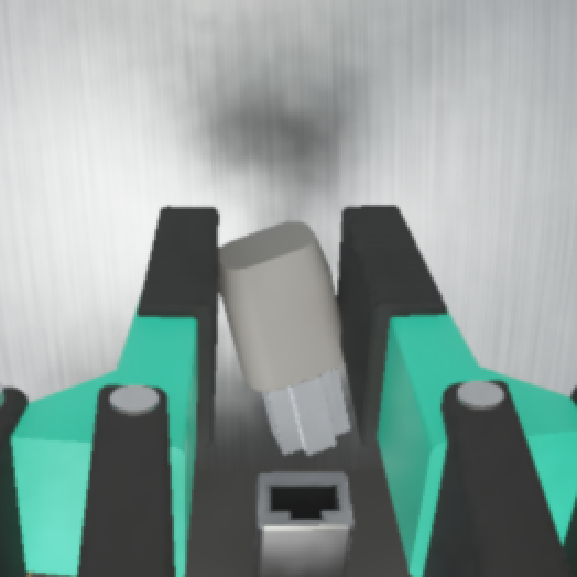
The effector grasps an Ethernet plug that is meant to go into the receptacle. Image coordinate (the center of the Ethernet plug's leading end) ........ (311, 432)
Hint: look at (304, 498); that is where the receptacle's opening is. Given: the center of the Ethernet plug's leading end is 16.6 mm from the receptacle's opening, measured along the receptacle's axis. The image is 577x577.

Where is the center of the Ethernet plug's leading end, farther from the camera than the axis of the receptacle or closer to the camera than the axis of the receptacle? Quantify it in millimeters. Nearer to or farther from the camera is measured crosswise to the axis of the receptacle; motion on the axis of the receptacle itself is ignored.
1.9 mm closer
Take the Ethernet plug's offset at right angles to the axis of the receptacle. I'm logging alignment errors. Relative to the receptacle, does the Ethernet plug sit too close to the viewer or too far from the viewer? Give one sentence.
It sits too close to the viewer.
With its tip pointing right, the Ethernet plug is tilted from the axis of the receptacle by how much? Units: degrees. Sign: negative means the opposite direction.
13.5
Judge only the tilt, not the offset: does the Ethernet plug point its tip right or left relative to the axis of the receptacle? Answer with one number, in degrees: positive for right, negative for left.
13.5
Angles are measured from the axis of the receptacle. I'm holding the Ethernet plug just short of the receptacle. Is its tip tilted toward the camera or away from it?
Away from the camera.
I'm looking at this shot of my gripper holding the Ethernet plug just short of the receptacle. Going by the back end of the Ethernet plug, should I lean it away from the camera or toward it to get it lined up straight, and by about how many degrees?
Away from the camera, 4.1°
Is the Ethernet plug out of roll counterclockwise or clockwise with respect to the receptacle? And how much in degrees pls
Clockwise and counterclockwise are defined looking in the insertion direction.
15.0 degrees counterclockwise
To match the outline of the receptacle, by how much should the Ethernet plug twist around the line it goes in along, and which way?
Clockwise, 15.0°.
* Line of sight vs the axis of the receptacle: 49.0 degrees
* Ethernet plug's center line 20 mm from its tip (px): (288, 338)
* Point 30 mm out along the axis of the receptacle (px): (315, 360)
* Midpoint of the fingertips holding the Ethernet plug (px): (278, 267)
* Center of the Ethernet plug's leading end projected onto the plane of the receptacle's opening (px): (304, 505)
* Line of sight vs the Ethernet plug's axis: 50.4 degrees
